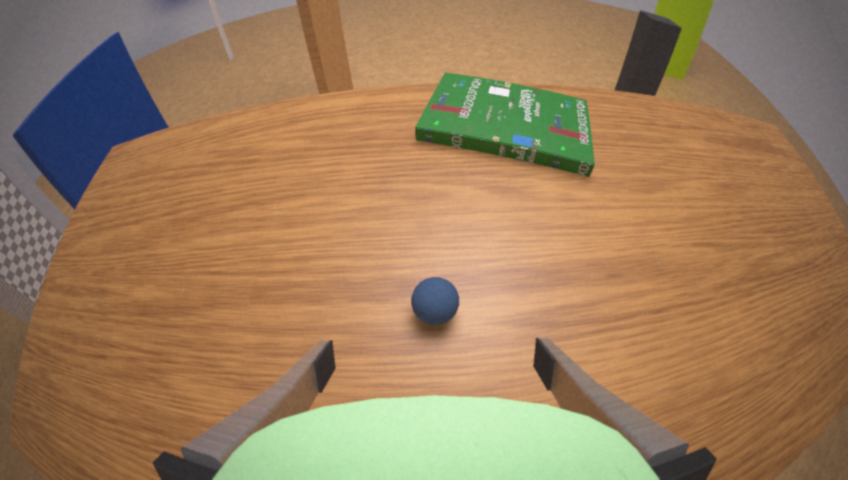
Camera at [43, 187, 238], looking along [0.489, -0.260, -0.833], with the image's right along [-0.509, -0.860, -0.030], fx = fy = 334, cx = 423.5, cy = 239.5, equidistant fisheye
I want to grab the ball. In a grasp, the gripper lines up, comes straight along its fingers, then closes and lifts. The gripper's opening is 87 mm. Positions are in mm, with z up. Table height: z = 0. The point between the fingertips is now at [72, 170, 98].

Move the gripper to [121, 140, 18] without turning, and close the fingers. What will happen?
It's held firmly, and lifts cleanly.
